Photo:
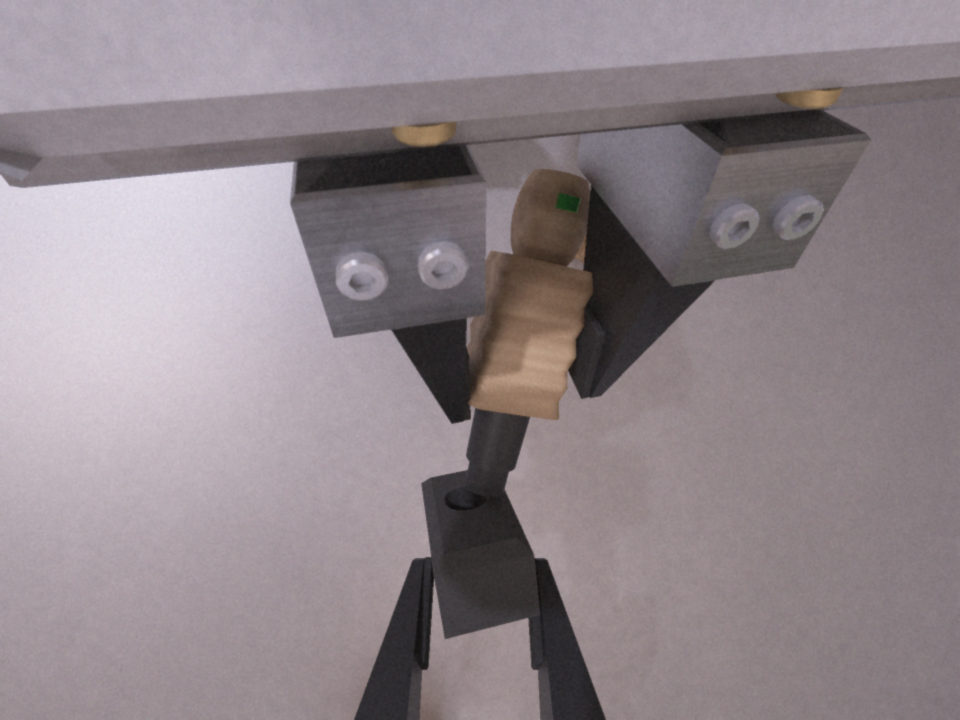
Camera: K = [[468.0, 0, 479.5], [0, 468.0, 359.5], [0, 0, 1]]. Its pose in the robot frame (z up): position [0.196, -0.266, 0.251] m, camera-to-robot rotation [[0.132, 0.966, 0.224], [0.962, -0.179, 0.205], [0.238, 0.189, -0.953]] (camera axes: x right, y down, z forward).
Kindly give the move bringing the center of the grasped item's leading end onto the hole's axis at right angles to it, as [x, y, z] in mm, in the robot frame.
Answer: [0.0, -4.0, -0.4]
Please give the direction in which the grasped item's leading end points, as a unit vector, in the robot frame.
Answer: [0.94, -0.34, -0.07]
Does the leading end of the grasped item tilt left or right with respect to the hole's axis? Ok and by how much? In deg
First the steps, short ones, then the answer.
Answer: Leading end at (484, 486)
50 mm back along its center line: (542, 248)
If it were straight, that would be at (453, 243)
The difference has a component of 90.5 px right
At about 5.43 px/mm, that's 90.5 / 5.43 = 16.7 mm
Its rear end leans asin(16.7 / 50) = 20° that way, so its leading end points left
Answer: left, 20 deg
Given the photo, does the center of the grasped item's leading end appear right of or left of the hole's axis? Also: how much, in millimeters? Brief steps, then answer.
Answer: Leading end at (484, 486), hole at (466, 496)
Gap along the axis ≈ 1.5 mm
Pushed straight in, it lands at (485, 493)
Its miss has a component of 19.0 px right
Scale that way ≈ 4.75 px/mm
Offset = 19.0 / 4.75 = 4.0 mm
Answer: right, 4.0 mm
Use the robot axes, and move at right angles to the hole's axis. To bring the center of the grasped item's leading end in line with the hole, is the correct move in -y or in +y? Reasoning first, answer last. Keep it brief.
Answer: Move right ≈ -4.0 mm, along [0.01, 0.99, 0.17]
Move away from the camera ≈ -0.3 mm, along [-0.07, 0.17, -0.98]
y: -4.0 × 0.99 + -0.3 × 0.17 = -4.0 mm
Answer: -y
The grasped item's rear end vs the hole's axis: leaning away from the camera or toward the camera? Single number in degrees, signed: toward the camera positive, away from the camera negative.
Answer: -3
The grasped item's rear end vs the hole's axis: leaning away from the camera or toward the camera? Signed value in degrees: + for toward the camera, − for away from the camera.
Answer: -3
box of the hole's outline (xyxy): [444, 484, 487, 509]
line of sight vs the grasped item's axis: 63 deg
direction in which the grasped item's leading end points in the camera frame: [-0.22, 0.95, 0.21]
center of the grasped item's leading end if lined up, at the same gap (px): (465, 490)
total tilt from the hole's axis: 20 deg
